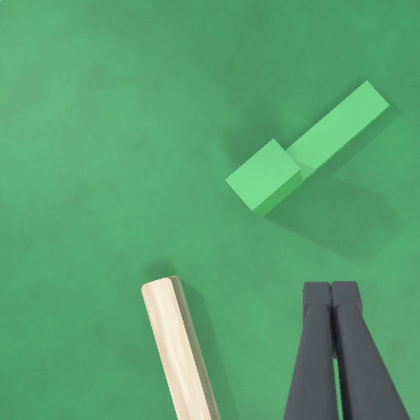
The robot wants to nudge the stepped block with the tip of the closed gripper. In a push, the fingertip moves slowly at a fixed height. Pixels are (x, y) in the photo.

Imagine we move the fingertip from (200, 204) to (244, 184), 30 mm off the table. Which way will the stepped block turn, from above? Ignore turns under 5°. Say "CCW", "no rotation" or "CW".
no rotation

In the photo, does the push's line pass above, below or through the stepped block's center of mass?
Through it

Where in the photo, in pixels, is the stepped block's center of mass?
(286, 167)

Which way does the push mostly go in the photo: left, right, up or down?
right
